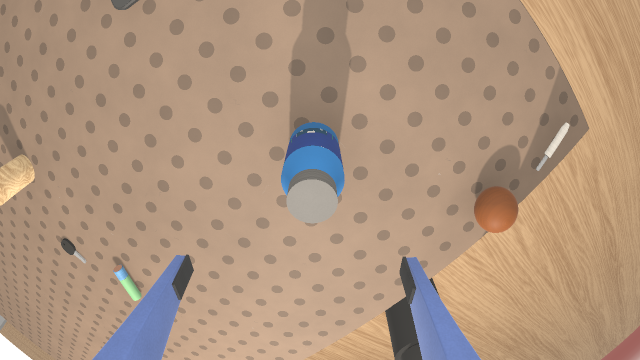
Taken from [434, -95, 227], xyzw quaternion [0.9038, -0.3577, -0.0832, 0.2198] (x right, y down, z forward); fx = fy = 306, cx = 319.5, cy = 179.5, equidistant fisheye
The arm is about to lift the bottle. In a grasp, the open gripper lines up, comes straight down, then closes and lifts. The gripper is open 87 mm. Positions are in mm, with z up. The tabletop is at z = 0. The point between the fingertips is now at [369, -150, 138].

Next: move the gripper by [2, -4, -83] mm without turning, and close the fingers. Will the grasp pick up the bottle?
Yes.

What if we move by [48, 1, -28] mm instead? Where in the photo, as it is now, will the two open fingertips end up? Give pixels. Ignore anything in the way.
[273, 160] and [466, 161]

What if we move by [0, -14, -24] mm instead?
[229, 246] and [405, 245]

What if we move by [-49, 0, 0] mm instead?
[147, 303] and [313, 317]

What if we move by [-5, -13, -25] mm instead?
[222, 248] and [395, 248]
